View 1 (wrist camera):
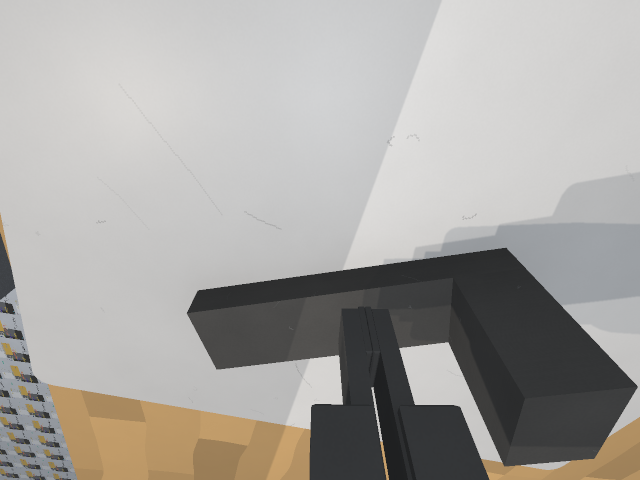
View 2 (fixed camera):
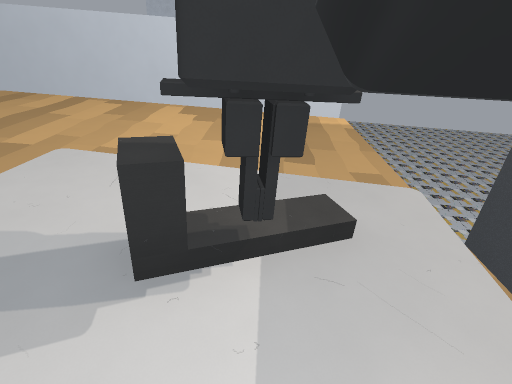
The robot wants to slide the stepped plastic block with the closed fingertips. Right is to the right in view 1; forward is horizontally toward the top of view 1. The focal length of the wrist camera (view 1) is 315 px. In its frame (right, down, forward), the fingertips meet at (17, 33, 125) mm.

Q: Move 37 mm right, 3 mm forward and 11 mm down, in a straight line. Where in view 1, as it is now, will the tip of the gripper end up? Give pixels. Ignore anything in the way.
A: (444, 298)

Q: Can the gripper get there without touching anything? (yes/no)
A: no

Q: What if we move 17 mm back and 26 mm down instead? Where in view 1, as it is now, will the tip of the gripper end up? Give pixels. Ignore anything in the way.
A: (352, 309)
